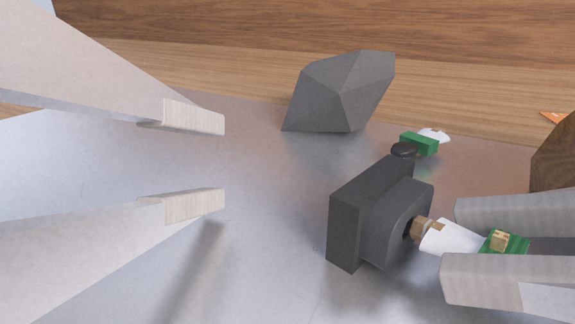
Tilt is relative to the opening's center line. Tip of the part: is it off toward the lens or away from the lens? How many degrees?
Away from the lens, 4°
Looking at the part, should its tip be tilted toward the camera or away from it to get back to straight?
toward
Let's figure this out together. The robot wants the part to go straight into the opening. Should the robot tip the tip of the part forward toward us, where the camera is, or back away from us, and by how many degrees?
Forward toward us, 4 degrees.
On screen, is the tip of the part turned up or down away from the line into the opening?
down
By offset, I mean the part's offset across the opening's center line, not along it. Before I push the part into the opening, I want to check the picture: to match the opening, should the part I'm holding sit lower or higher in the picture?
lower
